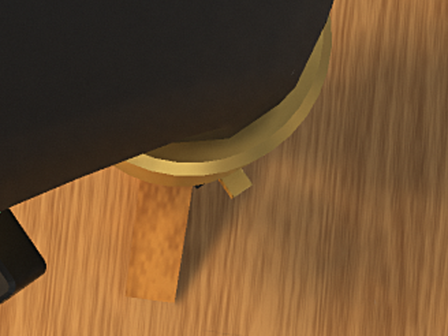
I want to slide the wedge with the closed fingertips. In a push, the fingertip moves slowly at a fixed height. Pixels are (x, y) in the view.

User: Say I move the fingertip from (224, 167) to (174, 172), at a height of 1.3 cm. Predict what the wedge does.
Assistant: It slides, and turns counterclockwise by about 25° (seen from above).

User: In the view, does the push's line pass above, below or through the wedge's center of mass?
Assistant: Above it

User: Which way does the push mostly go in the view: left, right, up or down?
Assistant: left
